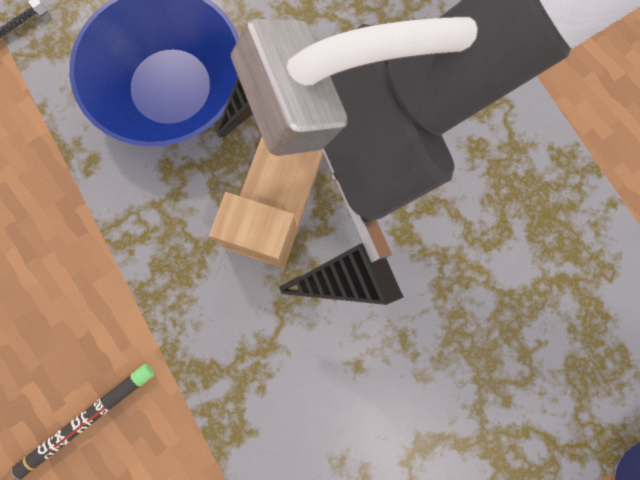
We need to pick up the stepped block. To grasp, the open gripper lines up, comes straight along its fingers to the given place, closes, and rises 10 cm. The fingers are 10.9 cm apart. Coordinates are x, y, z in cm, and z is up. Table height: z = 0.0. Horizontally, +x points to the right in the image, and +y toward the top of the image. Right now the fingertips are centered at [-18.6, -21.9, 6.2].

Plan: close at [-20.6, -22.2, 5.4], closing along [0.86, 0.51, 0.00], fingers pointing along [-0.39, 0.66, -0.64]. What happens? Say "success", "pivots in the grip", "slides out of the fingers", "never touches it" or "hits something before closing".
slides out of the fingers
